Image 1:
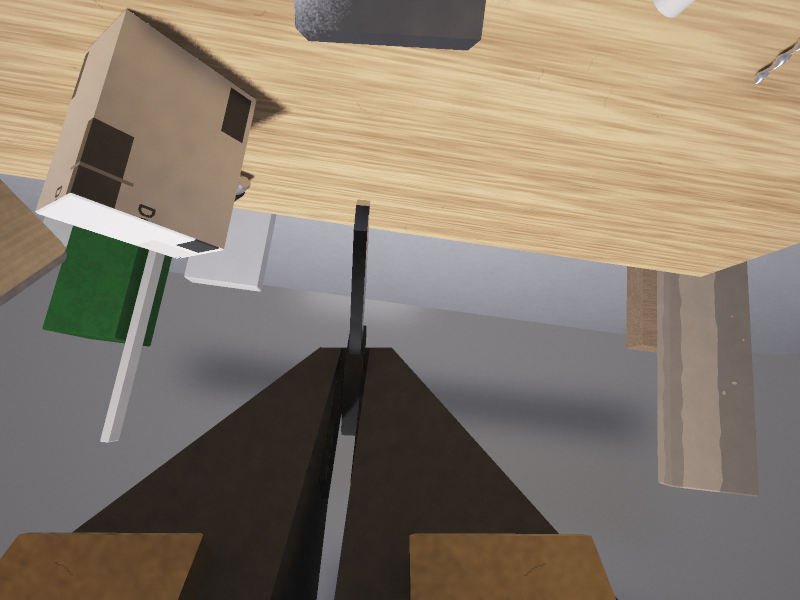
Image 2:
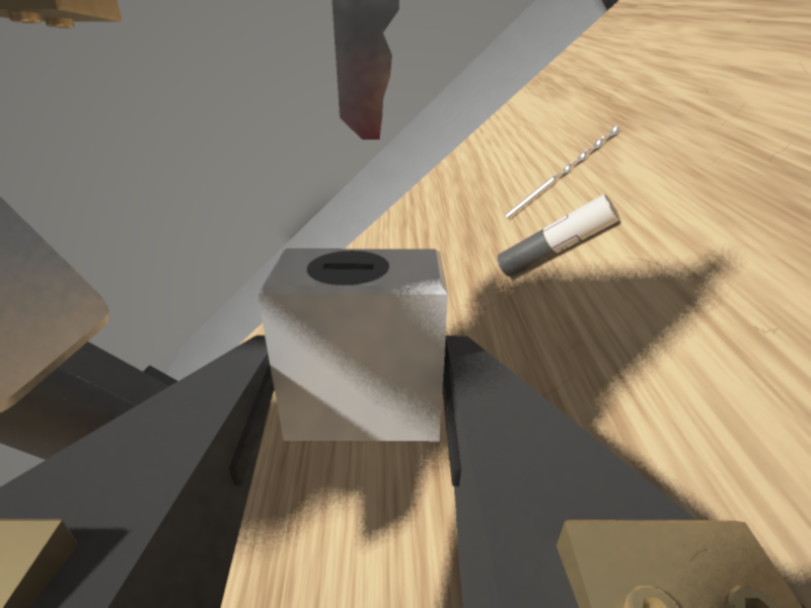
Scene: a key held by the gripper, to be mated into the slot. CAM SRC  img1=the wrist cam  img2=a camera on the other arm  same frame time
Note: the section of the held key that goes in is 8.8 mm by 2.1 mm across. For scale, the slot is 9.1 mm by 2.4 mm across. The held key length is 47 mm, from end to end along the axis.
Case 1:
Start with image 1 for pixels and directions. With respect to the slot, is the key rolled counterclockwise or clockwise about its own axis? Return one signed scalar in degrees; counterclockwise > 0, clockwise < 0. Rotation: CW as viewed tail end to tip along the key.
1
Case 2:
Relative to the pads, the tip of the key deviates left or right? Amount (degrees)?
5° right
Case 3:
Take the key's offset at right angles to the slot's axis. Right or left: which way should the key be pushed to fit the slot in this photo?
It should be pushed to the right.
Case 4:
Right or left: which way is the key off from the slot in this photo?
It's off to the left.
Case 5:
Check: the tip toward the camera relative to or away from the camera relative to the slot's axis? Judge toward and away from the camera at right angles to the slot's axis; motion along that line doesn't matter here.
Away
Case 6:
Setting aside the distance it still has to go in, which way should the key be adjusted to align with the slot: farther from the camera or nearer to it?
Nearer
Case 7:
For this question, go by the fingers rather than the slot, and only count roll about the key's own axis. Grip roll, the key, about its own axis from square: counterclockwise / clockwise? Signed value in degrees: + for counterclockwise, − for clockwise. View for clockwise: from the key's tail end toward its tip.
0
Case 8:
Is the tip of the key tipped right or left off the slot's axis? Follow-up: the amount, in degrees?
2° right
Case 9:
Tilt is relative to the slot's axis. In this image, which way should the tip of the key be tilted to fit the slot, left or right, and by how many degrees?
Left, 2 degrees
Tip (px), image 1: [363, 202]
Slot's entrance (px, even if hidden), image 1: [384, 42]
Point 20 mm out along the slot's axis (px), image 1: [379, 198]
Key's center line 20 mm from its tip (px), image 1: [358, 308]
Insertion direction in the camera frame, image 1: [0.05, -0.86, -0.52]
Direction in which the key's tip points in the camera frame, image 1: [0.09, -0.85, -0.51]
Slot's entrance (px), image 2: [348, 266]
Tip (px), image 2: [371, 138]
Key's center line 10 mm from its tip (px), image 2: [368, 62]
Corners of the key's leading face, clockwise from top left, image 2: [362, 136], [380, 136], [379, 139], [361, 139]
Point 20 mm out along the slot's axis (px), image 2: [341, 151]
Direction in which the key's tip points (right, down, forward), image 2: [-0.01, 0.85, 0.52]
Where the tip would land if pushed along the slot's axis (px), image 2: [375, 273]
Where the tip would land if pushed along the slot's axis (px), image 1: [364, 40]
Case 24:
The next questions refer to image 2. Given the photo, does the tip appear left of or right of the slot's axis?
Right
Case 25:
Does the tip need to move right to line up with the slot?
No
